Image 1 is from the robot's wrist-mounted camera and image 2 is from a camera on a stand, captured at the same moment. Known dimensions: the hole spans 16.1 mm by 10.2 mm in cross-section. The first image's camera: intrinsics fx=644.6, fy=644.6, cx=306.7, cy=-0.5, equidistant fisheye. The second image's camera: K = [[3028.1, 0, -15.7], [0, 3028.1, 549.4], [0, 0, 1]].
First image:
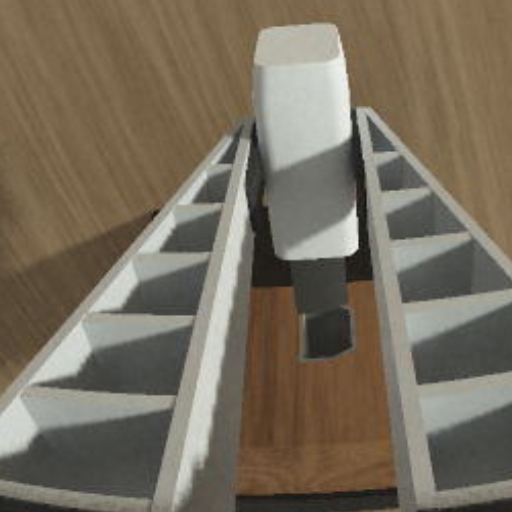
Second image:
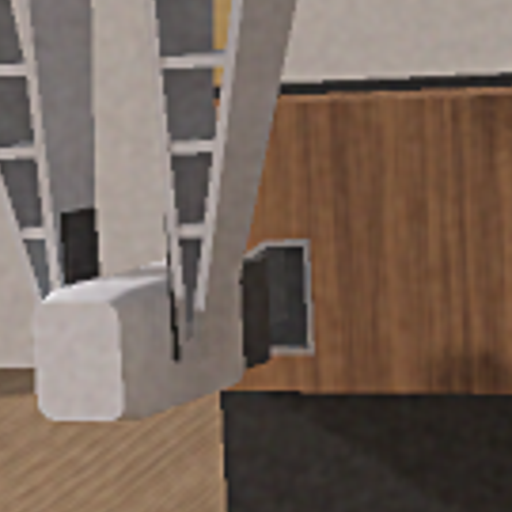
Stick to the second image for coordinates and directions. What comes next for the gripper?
It's lined up and straight, so guide it straight in.
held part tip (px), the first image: (322, 286)
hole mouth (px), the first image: (327, 330)
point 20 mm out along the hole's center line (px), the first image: (319, 264)
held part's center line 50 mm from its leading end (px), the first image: (299, 66)
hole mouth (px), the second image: (276, 297)
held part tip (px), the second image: (240, 308)
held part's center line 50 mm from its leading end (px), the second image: (91, 357)
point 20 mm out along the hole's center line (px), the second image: (222, 314)
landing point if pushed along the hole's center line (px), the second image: (276, 297)
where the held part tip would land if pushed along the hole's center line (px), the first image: (326, 330)
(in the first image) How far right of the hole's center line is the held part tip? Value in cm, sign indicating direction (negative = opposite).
0.00
